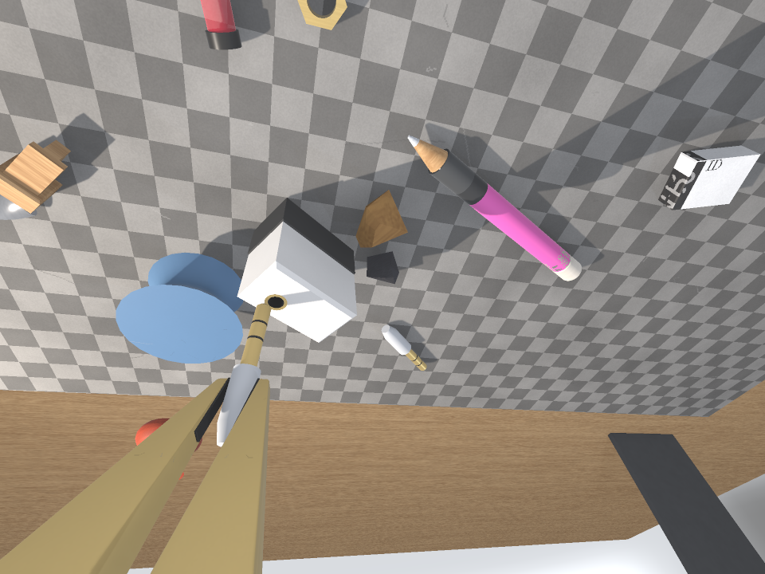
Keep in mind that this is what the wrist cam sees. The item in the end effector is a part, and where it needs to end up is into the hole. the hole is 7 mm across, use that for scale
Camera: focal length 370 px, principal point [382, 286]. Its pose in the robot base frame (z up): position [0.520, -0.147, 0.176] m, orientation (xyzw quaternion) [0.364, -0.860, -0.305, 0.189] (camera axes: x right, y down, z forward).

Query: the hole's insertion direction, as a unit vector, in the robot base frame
[0.00, 0.00, -1.00]
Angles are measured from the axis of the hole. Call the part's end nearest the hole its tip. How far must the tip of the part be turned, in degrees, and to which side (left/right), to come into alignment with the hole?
4 degrees, left
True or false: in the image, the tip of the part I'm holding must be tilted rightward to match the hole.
False
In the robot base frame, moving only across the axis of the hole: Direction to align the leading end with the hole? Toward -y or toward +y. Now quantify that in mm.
3.8 mm -y
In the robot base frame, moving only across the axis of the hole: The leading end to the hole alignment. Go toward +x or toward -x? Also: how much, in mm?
3.0 mm -x
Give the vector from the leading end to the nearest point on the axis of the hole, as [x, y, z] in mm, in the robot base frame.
[-3.0, -3.8, 0.0]
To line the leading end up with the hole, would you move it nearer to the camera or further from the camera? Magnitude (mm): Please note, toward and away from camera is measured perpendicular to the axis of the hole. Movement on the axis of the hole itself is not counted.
1.8 mm nearer
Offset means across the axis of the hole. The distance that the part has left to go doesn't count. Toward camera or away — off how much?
1.8 mm away from the camera.
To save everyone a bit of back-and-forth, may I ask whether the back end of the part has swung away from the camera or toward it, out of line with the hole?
Away
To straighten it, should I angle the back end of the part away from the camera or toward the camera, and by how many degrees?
Toward the camera, 11 degrees
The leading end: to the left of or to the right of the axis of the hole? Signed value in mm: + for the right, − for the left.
-4.5
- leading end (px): [264, 306]
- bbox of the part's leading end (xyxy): [259, 303, 269, 309]
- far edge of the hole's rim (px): [274, 307]
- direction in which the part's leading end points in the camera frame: [0.02, -0.78, 0.63]
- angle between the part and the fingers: 28 degrees
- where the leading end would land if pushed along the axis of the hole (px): [264, 303]
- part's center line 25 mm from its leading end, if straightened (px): [255, 351]
